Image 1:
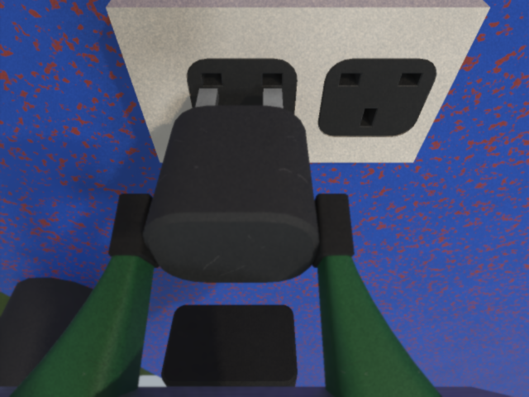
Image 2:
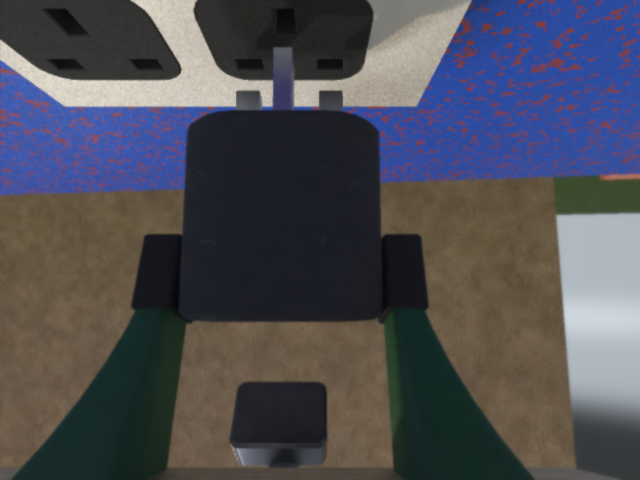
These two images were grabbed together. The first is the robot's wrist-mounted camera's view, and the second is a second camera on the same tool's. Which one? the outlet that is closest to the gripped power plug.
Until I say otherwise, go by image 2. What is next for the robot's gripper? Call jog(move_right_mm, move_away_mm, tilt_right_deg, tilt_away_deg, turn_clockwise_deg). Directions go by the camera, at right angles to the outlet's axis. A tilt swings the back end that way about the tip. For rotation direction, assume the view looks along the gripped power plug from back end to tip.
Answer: jog(0.0, 0.0, 0, 0, 0)
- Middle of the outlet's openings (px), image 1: x=243, y=102
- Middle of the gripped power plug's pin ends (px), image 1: x=242, y=115
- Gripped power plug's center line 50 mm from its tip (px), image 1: x=234, y=227
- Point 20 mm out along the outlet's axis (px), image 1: x=240, y=136
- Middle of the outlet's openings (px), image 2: x=287, y=43
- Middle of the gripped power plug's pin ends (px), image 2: x=287, y=74
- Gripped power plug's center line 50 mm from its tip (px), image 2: x=284, y=277
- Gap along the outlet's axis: 8.2 mm
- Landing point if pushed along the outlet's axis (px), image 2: x=287, y=43
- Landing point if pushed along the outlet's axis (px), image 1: x=243, y=102
